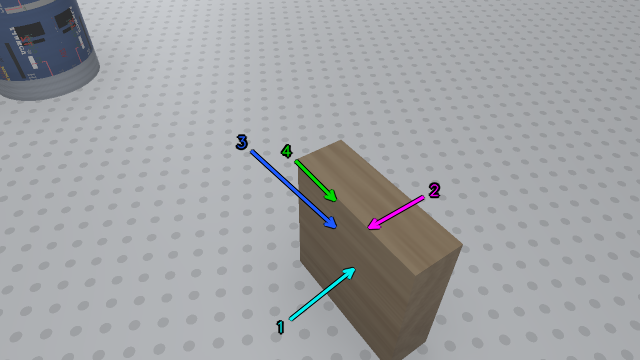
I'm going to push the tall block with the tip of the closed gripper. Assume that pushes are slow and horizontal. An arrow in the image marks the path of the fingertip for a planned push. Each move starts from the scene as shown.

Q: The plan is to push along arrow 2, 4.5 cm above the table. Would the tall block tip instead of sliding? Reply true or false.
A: true

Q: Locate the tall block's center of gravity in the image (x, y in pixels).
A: (364, 254)

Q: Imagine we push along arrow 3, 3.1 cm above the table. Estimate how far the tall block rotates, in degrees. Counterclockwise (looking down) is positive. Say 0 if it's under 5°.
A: 0
